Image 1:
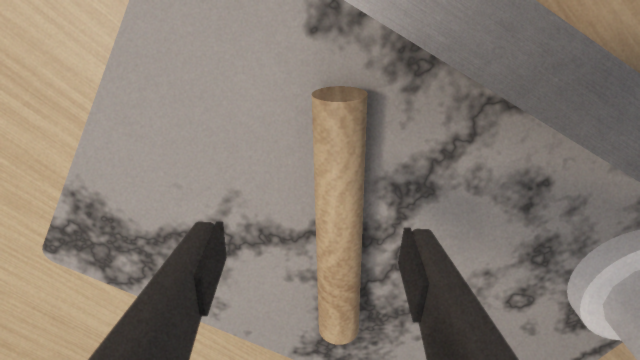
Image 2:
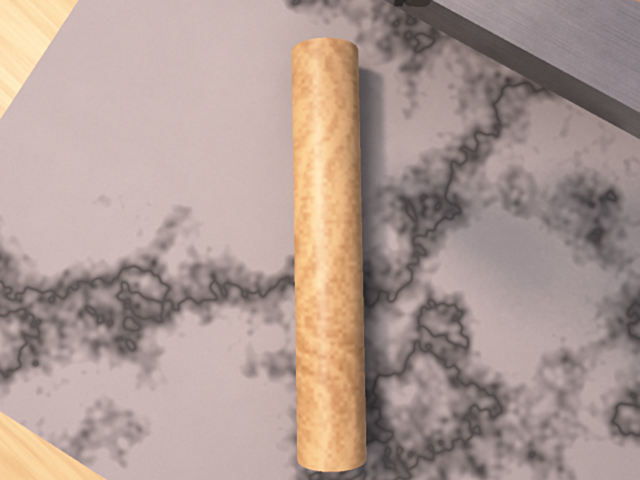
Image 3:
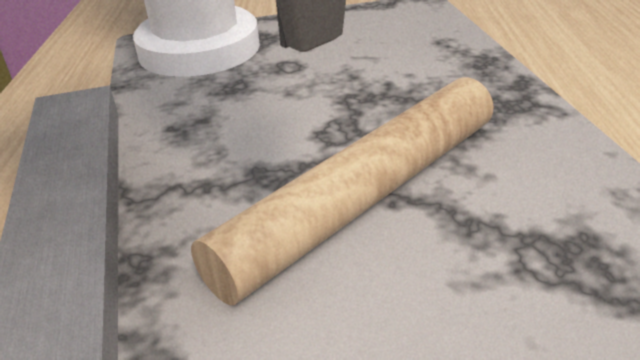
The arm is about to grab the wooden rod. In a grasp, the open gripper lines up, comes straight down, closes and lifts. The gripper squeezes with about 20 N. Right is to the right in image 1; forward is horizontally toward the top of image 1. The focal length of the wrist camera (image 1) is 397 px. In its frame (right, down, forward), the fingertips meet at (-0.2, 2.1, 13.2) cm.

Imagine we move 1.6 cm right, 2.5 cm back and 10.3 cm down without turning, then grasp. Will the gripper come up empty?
No.

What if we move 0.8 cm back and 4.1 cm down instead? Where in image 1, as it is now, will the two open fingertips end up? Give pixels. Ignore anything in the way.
(247, 196) and (382, 201)

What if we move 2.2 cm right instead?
(290, 240) and (465, 245)

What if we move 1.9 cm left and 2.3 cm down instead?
(187, 202) and (339, 207)

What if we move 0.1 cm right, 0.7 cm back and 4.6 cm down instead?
(251, 189) and (383, 194)

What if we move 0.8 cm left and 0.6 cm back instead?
(204, 253) and (376, 259)

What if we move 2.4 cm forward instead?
(216, 175) and (408, 182)

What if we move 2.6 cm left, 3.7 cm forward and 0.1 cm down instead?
(120, 135) and (321, 142)

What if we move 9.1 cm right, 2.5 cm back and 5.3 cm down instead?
(445, 214) and (566, 218)
